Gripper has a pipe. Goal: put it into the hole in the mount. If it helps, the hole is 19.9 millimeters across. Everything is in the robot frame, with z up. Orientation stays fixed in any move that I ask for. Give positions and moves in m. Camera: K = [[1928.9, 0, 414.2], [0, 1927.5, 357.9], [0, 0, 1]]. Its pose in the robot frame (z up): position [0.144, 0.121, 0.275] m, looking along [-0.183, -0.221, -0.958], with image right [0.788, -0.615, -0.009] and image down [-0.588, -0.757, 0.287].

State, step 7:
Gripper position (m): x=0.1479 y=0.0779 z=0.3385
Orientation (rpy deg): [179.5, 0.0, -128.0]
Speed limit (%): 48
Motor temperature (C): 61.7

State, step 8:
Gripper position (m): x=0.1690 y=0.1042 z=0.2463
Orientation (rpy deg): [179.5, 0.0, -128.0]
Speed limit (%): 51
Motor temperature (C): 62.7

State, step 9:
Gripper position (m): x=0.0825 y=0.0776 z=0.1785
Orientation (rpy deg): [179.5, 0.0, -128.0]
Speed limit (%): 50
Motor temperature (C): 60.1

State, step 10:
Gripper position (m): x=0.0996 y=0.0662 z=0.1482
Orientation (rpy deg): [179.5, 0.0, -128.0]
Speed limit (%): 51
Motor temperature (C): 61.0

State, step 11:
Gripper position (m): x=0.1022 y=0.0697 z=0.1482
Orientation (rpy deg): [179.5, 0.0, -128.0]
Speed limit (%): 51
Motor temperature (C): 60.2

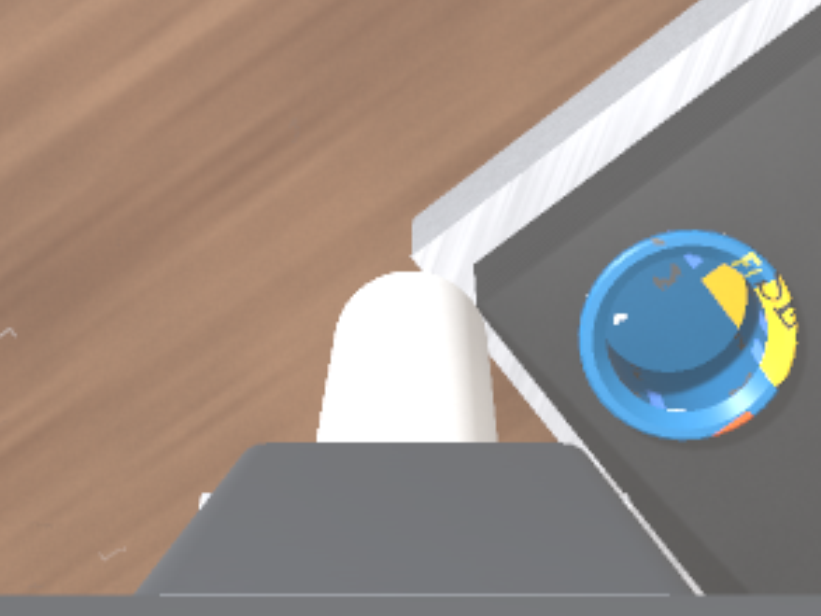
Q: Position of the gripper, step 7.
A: x=0.1479 y=0.0779 z=0.3385
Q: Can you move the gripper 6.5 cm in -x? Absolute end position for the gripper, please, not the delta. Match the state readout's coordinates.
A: x=0.0372 y=0.0697 z=0.1482
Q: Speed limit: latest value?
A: 51%
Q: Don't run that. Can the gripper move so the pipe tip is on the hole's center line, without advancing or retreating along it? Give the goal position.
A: x=0.1294 y=0.0496 z=0.1482
